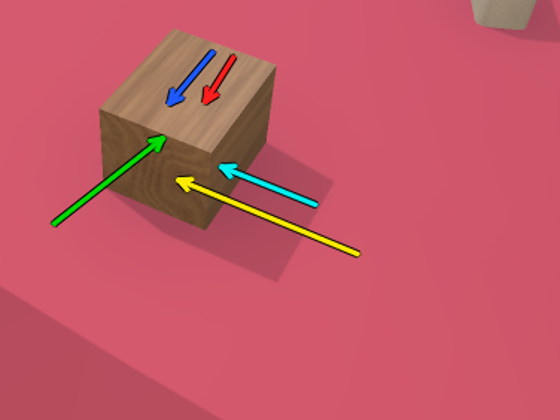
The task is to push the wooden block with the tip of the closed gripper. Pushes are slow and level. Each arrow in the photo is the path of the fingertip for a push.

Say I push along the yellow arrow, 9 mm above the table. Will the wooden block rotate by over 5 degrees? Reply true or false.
true
